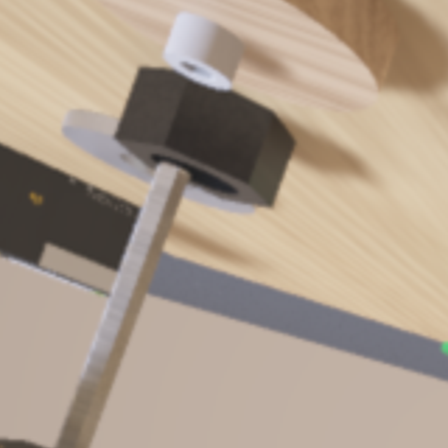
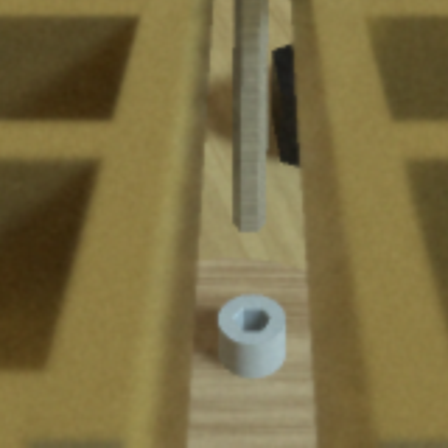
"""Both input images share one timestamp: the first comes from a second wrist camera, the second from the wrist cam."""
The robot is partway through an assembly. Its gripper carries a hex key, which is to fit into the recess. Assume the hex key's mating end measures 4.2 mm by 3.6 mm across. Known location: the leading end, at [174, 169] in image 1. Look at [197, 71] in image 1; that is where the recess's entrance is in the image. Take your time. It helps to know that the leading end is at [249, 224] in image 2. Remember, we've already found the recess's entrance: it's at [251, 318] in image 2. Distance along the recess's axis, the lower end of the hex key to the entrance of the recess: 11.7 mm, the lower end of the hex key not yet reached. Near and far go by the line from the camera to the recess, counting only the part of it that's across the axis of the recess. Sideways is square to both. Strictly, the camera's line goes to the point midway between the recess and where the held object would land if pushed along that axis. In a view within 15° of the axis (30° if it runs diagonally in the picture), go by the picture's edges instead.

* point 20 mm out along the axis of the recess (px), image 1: [142, 225]
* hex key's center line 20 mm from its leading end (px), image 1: [119, 319]
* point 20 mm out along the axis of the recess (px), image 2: [251, 180]
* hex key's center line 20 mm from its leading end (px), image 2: [250, 82]
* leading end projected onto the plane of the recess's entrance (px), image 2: [249, 302]
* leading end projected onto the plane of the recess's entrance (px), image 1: [206, 81]
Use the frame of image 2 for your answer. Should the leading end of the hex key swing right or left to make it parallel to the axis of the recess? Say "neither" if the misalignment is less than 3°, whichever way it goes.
neither
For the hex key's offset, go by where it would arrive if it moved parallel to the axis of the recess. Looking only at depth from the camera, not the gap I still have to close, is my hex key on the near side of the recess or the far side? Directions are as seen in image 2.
It's on the far side.
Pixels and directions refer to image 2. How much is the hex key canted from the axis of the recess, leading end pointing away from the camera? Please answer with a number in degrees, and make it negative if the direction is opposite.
0
